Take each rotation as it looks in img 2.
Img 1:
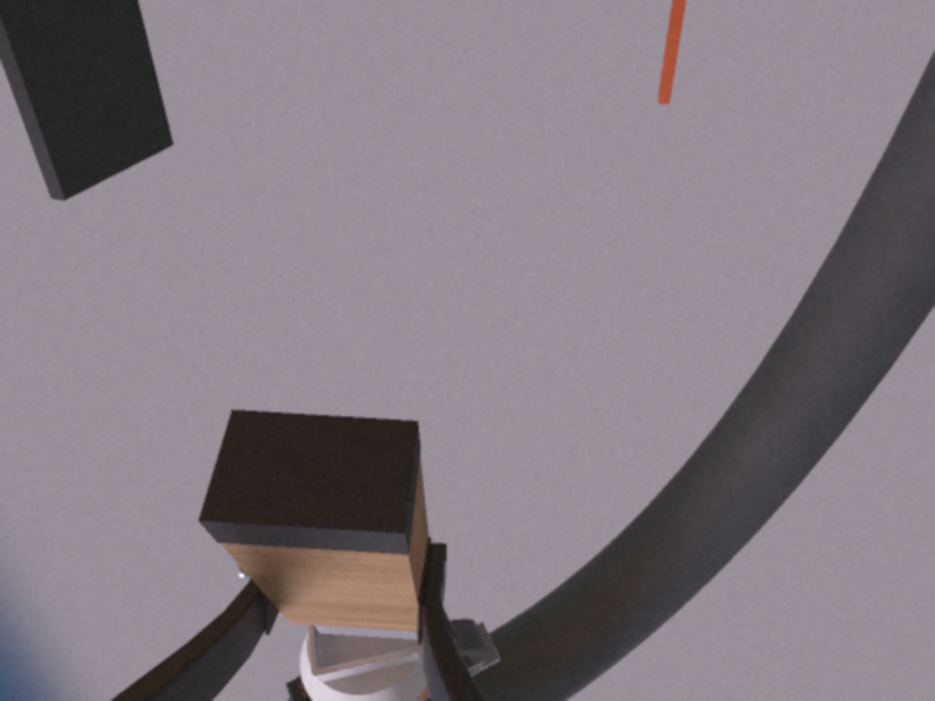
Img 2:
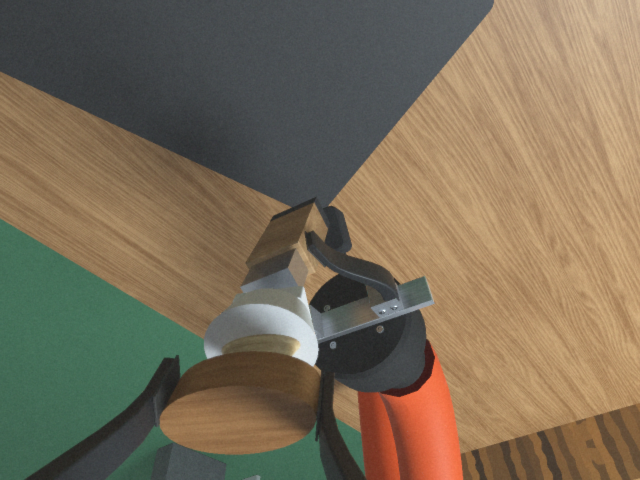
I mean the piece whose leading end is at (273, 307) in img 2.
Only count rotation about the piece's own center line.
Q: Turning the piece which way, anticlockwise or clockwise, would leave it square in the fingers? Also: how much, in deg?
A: 14 degrees clockwise
